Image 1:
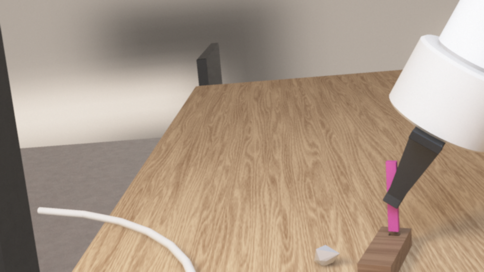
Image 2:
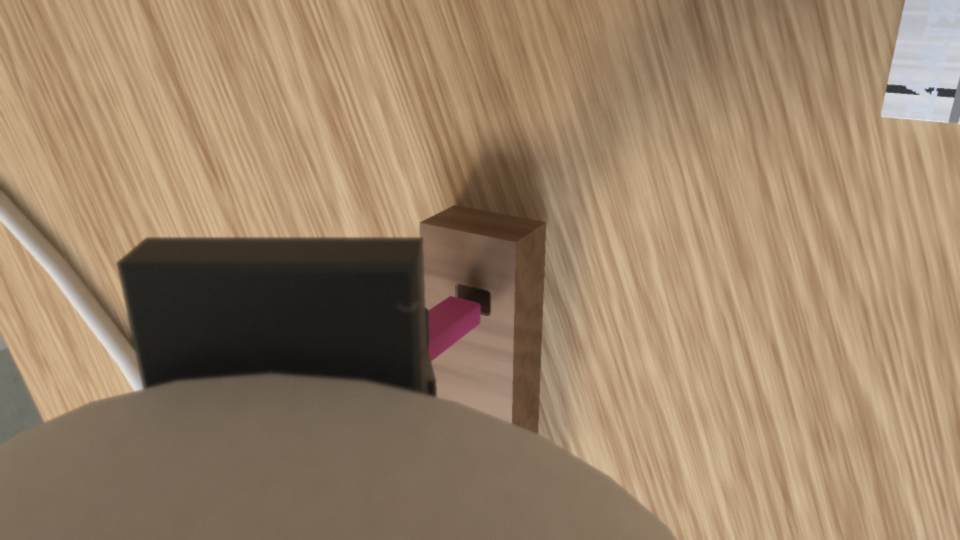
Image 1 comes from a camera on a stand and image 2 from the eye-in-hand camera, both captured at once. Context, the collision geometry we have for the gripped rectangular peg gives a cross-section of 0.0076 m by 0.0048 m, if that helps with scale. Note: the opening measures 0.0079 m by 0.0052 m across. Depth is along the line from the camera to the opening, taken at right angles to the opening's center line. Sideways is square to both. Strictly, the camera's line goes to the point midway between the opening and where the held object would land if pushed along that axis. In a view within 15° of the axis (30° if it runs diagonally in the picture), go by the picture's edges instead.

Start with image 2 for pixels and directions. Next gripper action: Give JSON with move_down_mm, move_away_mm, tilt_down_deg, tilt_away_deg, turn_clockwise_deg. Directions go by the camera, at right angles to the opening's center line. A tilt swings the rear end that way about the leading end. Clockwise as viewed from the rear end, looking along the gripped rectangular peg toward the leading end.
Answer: {"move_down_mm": -0.7, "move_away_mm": -0.6, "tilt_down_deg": 0, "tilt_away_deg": 0, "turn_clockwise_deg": 0}

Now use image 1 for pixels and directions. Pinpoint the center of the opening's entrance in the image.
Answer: [394, 234]

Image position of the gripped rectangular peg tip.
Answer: [393, 230]

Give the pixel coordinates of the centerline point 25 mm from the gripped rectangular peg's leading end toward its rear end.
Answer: [392, 198]

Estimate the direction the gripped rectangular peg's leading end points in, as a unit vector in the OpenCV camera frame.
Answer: [0.08, 0.97, 0.21]

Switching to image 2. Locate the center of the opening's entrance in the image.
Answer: [472, 299]

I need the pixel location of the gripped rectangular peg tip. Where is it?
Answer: [464, 309]

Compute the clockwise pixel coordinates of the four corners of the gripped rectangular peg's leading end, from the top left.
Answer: [448, 295], [480, 303], [480, 324], [449, 316]

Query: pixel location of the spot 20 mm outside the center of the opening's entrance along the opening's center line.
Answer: [417, 339]

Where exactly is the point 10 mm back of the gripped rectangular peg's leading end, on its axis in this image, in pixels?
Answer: [437, 329]

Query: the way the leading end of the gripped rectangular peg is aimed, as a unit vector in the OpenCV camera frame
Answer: [0.50, -0.33, 0.80]

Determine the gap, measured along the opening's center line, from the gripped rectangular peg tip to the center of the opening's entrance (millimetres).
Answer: 3

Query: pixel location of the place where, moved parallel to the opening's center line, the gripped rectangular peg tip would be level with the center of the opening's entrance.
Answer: [473, 303]

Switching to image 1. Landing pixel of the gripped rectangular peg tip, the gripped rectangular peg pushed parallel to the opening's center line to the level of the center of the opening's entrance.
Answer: [394, 234]
